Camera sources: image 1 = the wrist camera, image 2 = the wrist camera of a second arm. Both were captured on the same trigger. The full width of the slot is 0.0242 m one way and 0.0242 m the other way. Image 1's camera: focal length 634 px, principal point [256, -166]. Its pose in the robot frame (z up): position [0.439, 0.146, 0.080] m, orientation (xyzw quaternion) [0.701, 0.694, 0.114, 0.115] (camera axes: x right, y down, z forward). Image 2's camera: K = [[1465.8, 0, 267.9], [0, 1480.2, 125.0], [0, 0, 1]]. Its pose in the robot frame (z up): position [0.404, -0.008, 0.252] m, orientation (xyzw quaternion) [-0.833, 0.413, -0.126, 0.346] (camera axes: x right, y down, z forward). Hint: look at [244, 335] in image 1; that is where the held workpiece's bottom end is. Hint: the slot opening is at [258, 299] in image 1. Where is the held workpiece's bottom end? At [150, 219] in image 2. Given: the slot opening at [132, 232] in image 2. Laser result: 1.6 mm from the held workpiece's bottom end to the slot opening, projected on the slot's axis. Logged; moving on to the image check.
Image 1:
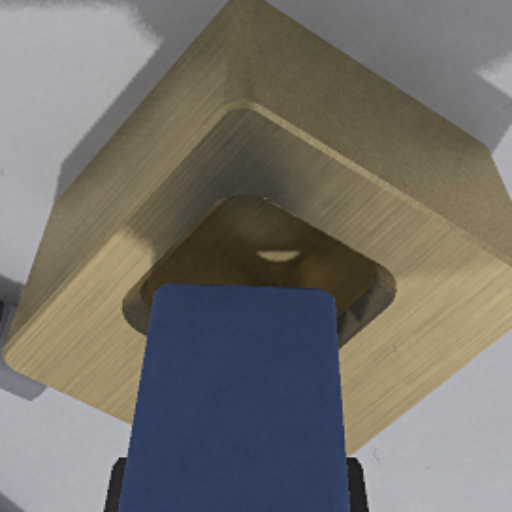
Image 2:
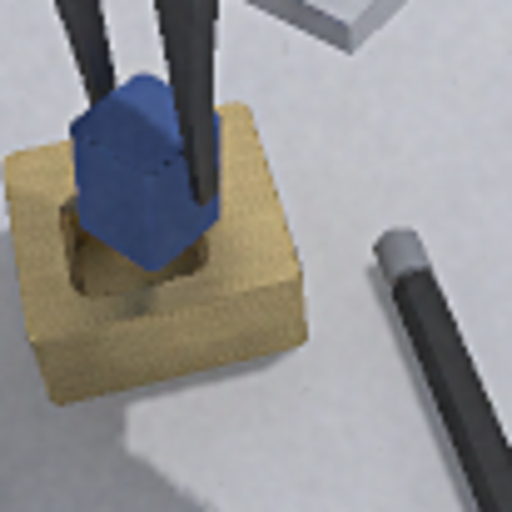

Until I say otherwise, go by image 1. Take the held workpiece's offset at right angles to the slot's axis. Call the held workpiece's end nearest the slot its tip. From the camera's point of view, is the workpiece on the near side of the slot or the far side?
The far side.
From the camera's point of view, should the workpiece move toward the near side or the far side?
Toward the near side.
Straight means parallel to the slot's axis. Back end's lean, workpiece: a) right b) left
b
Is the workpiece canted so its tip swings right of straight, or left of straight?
Right
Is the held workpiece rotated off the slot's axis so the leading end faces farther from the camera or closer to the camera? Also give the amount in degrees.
6 degrees closer
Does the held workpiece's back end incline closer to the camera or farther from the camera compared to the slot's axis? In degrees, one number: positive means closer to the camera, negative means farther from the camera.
-6
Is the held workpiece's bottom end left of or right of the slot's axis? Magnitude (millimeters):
2 mm left
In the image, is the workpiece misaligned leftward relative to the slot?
Yes
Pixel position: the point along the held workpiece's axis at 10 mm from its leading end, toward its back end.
[240, 436]
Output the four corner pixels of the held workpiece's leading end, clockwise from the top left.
[157, 282], [331, 288], [324, 383], [167, 376]
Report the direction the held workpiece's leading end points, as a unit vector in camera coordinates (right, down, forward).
[0.03, -0.42, 0.90]
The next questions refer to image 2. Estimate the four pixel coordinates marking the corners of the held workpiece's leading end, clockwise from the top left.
[77, 223], [148, 167], [223, 215], [153, 274]
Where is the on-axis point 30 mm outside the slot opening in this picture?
[109, 131]
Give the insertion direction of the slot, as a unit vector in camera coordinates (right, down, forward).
[0.08, 0.68, 0.73]
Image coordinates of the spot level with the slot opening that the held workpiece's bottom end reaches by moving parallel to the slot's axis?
[151, 224]
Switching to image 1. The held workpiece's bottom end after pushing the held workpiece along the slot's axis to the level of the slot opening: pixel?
[245, 321]
